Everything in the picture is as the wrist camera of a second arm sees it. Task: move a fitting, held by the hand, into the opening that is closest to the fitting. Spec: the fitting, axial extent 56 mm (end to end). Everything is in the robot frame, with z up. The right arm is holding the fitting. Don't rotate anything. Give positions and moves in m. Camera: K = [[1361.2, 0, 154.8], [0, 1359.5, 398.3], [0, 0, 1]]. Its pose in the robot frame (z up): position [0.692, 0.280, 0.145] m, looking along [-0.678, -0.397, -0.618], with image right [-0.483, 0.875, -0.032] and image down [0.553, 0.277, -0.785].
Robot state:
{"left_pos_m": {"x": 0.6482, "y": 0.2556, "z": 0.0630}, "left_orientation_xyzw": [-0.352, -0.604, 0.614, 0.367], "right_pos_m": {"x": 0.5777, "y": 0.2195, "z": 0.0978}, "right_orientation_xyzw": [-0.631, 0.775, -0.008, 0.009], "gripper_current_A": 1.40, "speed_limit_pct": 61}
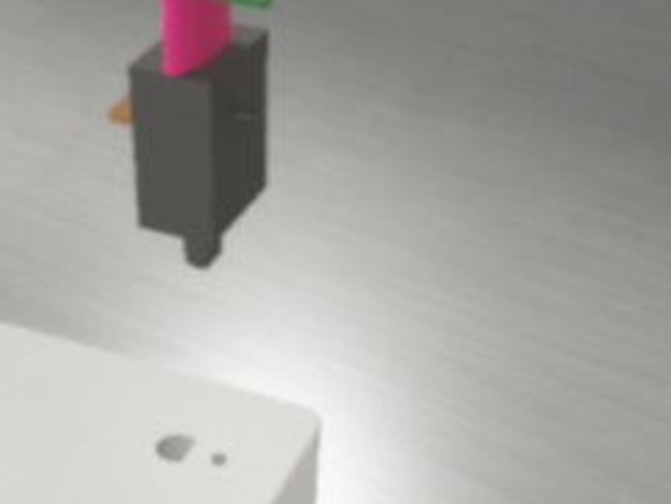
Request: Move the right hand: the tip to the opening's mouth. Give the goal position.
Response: {"x": 0.5821, "y": 0.2176, "z": 0.0723}

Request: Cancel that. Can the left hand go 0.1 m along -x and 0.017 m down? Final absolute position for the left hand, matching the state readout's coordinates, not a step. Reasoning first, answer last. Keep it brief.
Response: Now at {"x": 0.6482, "y": 0.2556, "z": 0.0630}
Move by {"x": -0.1000, "y": 0.0000, "z": -0.0170}
x: 0.6482 - 0.1000 = 0.5482
y: 0.2556 + 0.0000 = 0.2556
z: 0.0630 - 0.0170 = 0.0460
Answer: {"x": 0.5482, "y": 0.2556, "z": 0.0460}
